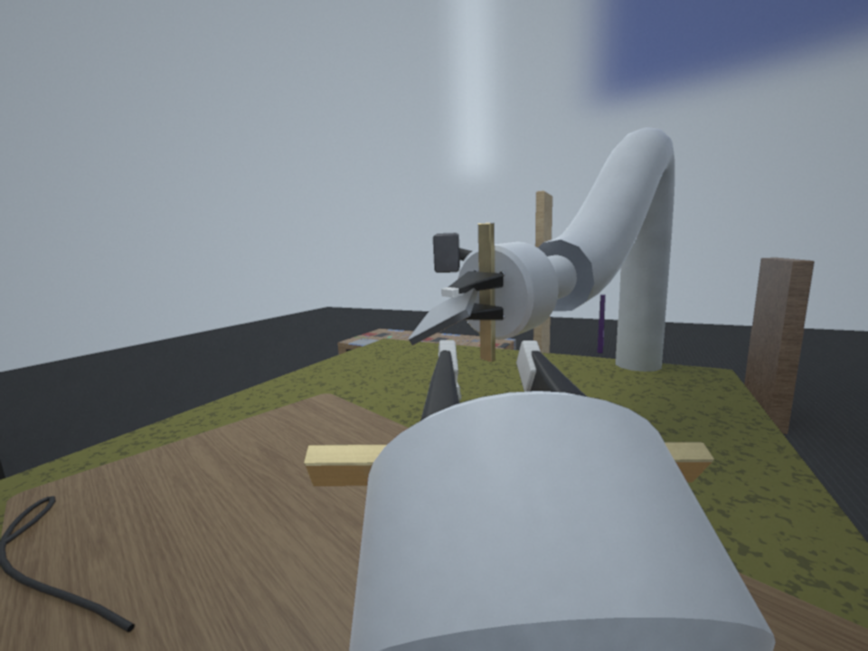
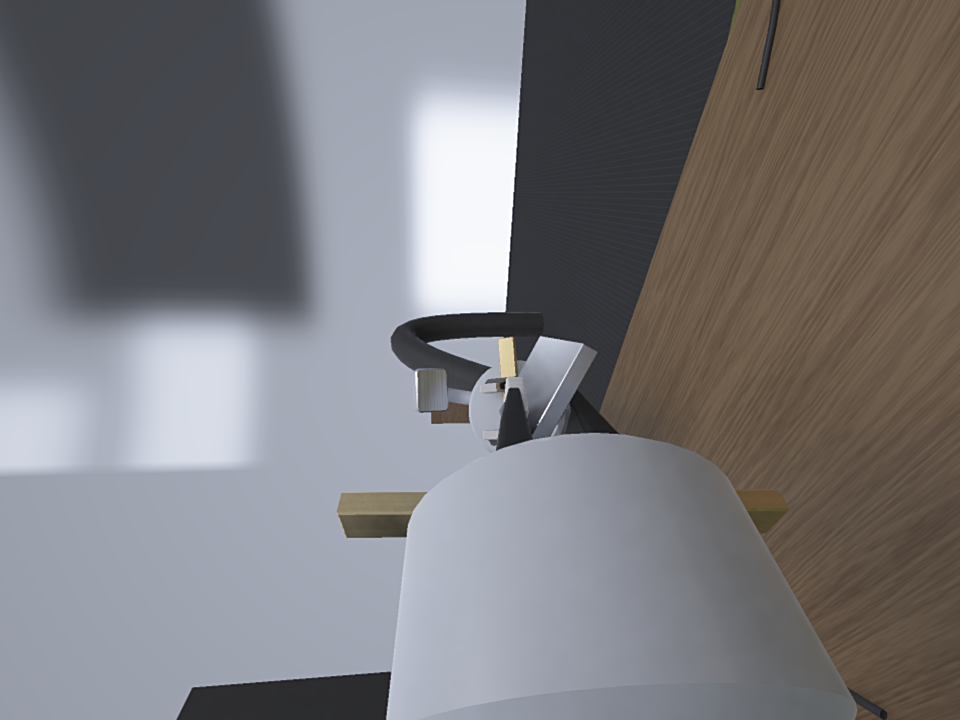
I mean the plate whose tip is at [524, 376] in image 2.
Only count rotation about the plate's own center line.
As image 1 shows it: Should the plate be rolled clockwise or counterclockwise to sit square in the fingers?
Clockwise
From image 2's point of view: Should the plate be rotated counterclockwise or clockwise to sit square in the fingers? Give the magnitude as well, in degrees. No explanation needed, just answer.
28 degrees counterclockwise
